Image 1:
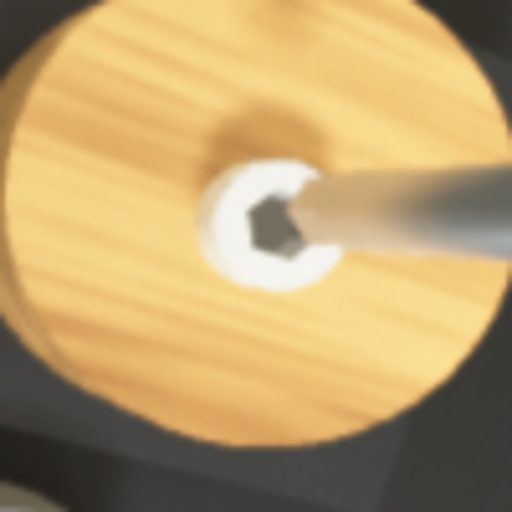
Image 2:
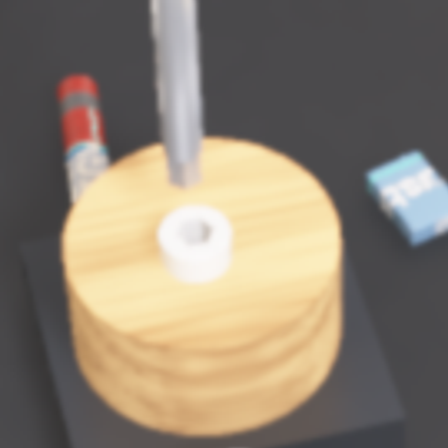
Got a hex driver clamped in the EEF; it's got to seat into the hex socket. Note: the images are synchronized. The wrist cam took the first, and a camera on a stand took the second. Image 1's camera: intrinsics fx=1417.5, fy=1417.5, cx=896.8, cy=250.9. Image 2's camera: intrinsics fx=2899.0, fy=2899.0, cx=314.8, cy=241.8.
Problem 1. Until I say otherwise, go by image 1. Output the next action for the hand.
Roll the hex driver 21 degrees clockwise, as seen from its tail end. Move the hex driver 1.9 mm toward the bottom of the picture and 0.8 mm away from the viewer. Then guide it straight in.
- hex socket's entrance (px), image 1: (283, 224)
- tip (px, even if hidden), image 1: (325, 210)
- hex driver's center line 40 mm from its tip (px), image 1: (464, 211)
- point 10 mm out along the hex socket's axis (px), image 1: (308, 225)
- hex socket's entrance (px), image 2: (194, 231)
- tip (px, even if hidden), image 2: (184, 177)
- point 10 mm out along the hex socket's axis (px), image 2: (192, 204)
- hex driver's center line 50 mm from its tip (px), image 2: (175, 26)
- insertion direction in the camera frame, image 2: [0.01, 0.65, 0.76]
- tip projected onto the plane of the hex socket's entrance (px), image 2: (187, 228)
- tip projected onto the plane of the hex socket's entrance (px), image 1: (277, 210)
